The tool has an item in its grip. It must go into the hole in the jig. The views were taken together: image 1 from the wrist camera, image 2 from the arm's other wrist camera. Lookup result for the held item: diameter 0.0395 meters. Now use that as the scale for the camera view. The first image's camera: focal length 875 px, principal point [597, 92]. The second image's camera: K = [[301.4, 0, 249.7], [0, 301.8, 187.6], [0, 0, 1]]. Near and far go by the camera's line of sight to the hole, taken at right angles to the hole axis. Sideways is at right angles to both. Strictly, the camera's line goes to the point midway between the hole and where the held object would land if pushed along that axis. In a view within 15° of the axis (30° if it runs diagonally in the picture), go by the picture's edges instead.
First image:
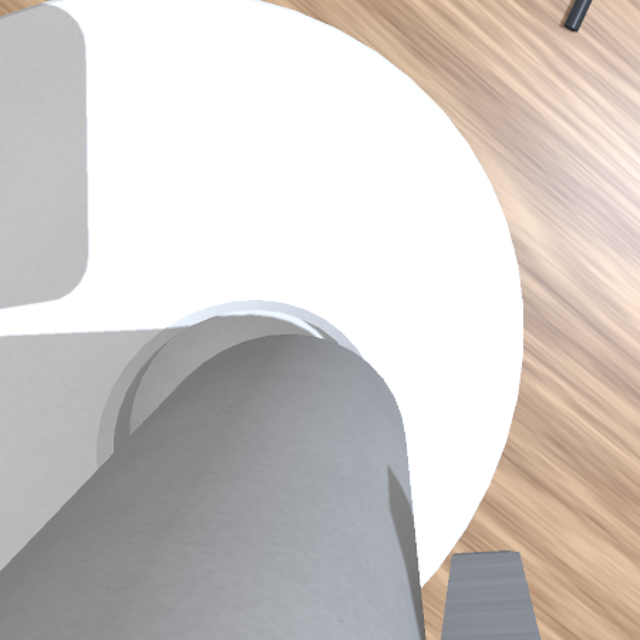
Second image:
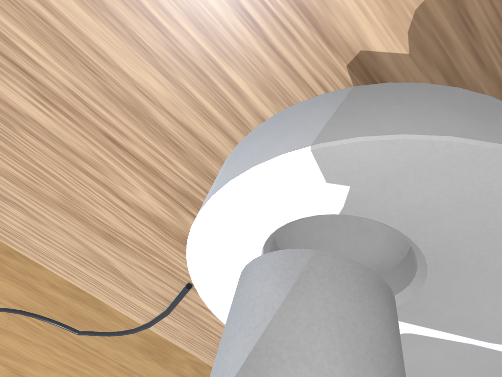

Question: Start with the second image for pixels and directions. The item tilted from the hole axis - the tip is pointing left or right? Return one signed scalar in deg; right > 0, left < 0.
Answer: 0
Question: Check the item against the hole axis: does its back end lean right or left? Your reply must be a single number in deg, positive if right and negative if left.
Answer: 0
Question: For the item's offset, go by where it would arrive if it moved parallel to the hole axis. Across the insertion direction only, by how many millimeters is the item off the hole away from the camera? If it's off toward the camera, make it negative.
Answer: -2.4 mm
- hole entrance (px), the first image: [244, 435]
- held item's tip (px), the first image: [279, 460]
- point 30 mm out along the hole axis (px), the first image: [211, 499]
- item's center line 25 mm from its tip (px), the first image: [258, 520]
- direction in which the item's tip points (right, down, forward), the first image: [-0.24, 0.09, 0.97]
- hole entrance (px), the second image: [338, 271]
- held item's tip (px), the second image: [312, 298]
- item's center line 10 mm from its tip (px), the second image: [308, 336]
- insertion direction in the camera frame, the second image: [0.23, -0.63, 0.74]
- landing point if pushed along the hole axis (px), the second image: [315, 263]
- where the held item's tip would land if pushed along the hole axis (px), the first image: [286, 440]
